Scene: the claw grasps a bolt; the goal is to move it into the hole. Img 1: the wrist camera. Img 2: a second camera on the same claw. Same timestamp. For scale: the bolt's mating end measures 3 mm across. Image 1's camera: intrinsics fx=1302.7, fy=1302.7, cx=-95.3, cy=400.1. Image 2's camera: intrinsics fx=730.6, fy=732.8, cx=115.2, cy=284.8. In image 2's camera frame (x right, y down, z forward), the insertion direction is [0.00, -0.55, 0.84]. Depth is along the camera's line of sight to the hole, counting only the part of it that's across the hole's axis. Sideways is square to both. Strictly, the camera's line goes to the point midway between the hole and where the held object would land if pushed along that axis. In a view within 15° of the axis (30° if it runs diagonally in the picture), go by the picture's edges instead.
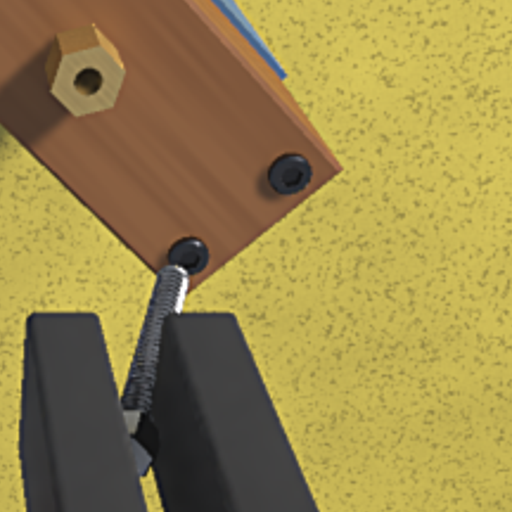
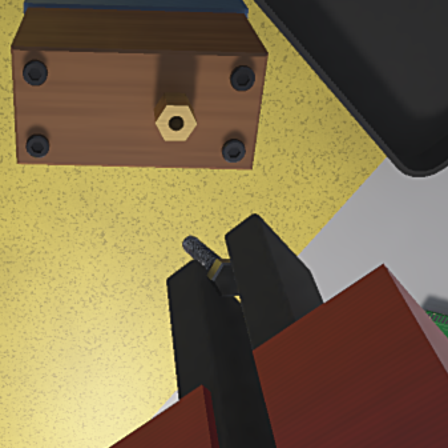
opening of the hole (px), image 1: (88, 81)
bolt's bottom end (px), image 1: (173, 277)
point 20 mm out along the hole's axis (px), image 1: (109, 143)
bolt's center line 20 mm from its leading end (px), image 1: (133, 419)
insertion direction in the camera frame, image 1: [0.00, -0.55, 0.84]
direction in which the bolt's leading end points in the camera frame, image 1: [0.31, -0.64, 0.71]
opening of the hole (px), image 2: (176, 123)
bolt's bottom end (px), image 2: (190, 243)
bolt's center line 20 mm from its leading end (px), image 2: (222, 272)
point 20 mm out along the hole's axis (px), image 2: (183, 159)
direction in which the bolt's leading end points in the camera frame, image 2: [-0.12, -0.25, 0.96]
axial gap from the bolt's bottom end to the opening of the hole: 5.19 cm
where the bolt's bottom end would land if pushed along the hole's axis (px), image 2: (170, 128)
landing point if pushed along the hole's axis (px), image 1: (101, 81)
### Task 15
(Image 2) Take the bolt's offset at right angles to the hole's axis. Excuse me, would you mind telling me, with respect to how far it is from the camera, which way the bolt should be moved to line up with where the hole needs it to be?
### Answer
Nearer the camera
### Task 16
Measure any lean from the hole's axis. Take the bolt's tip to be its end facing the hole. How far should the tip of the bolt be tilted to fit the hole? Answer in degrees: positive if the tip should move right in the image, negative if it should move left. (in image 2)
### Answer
+11°
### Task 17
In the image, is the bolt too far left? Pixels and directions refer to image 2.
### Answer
Yes
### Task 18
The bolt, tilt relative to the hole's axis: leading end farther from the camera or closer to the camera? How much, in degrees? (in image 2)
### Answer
farther, 17°
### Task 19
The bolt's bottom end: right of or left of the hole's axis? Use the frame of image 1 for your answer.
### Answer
right
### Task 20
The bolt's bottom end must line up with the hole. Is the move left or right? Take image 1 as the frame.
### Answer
left
